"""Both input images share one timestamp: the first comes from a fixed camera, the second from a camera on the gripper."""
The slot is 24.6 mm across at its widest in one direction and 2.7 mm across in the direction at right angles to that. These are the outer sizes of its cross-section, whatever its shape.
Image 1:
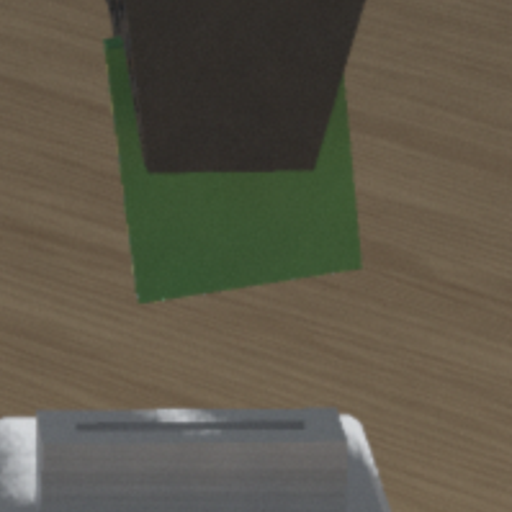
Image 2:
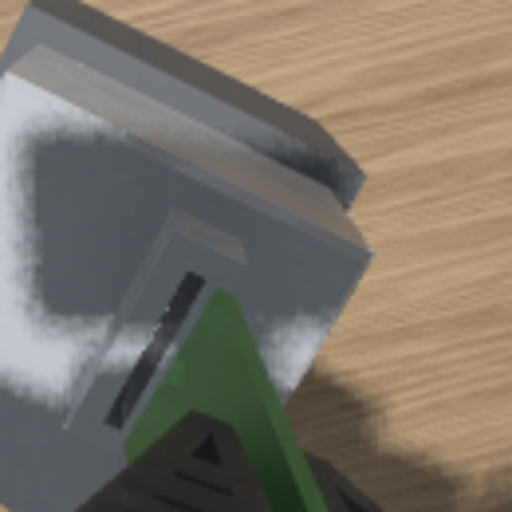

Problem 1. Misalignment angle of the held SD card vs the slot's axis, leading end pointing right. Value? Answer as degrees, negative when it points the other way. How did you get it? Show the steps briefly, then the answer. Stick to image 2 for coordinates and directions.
Leading end at (174, 372)
10 mm back along its center line: (194, 434)
If it were straight, that would be at (176, 415)
The difference has a component of 17.6 px right
At about 9.76 px/mm, that's 17.6 / 9.76 = 1.8 mm
Its rear end leans asin(1.8 / 10) = 10° that way, so its leading end points left
Answer: -10
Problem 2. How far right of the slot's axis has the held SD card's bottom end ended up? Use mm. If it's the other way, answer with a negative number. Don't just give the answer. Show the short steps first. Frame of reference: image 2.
Leading end at (174, 372), slot at (153, 354)
Gap along the axis ≈ 16.0 mm
Pushed straight in, it lands at (172, 317)
Its miss has a component of 20.1 px right
Scale that way ≈ 7.76 px/mm
Offset = 20.1 / 7.76 = 2.6 mm
Answer: +2.6
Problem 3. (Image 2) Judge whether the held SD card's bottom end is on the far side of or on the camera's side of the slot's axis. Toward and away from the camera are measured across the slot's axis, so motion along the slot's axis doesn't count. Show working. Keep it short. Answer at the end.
Image 2: leading end at (174, 372), slot at (153, 354)
Image 1: leading end at (249, 282), slot at (191, 426)
Let g be the gap along the axis, d the offset away from image 2's camera, and s the offset to the right in image 2
s ≈ 2.6 mm
In image 2 it looks 2.0 mm out along the axis: 0.43 g + 0.9 d - 0.02 s = 2.0
In image 1 it looks 15.3 mm out along the axis: 0.94 g - 0.18 d - 0.28 s = 15.3
Solving: g = 16.0 mm, d = -5.4 mm
Answer: camera's side
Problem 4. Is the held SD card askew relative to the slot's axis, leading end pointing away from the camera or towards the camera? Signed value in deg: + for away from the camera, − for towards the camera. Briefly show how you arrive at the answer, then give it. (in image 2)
Leading end at (174, 372)
10 mm back along its center line: (194, 434)
If it were straight, that would be at (176, 415)
The difference has a component of 21.3 px away from the camera
At about 8.37 px/mm, that's 21.3 / 8.37 = 2.5 mm
Its rear end leans asin(2.5 / 10) = 14° that way, so its leading end points towards the camera
Answer: -14
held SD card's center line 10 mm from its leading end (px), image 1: (240, 204)
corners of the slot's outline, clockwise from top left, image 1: (75, 422), (304, 420), (307, 429), (76, 431)
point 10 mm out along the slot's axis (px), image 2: (152, 389)
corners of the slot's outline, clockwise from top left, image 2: (187, 270), (206, 279), (120, 430), (102, 422)
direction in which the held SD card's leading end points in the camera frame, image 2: [-0.18, -0.46, 0.87]
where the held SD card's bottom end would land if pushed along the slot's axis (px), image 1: (245, 425)
